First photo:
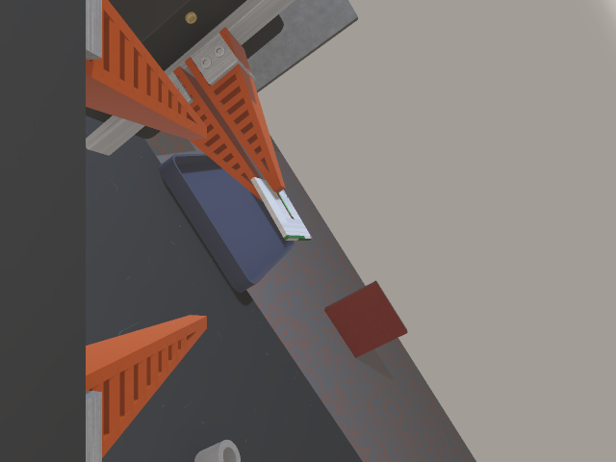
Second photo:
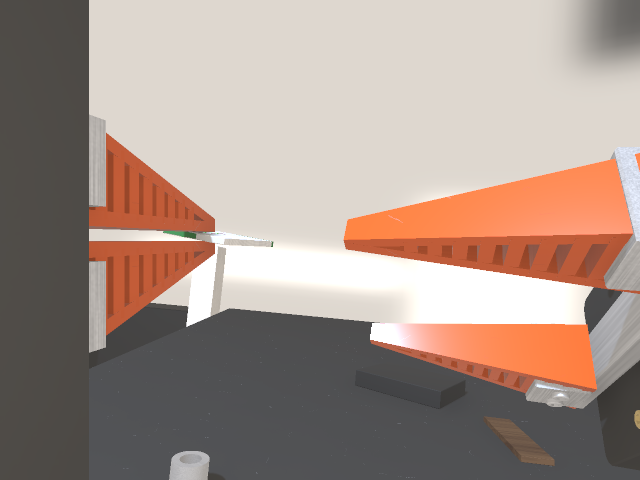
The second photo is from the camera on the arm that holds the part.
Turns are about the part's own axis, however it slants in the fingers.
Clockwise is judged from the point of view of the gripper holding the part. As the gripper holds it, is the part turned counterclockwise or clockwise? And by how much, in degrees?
Clockwise, 9 degrees
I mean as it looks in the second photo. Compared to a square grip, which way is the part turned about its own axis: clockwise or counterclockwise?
Clockwise
